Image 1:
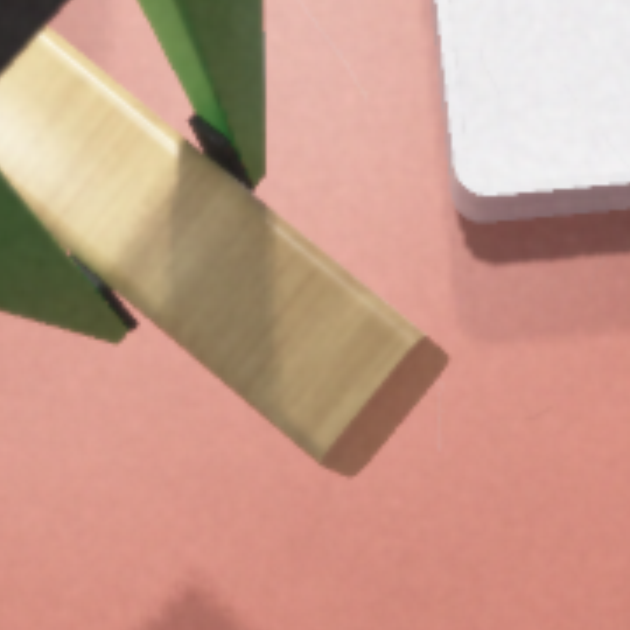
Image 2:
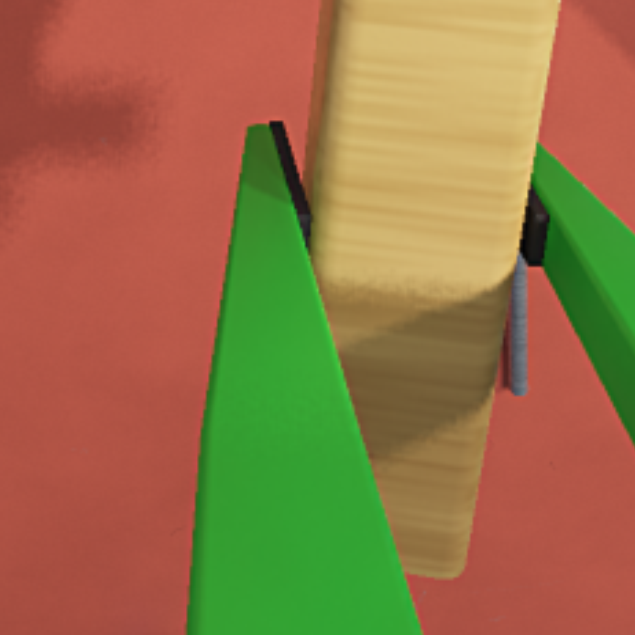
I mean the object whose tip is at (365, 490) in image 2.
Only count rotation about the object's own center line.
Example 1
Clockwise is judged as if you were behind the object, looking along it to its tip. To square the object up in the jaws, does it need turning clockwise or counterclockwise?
Counterclockwise
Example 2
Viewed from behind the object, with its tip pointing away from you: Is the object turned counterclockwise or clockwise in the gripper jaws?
Clockwise
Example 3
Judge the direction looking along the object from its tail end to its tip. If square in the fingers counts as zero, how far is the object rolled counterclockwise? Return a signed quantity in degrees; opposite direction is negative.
-10
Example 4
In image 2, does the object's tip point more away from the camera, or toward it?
Away
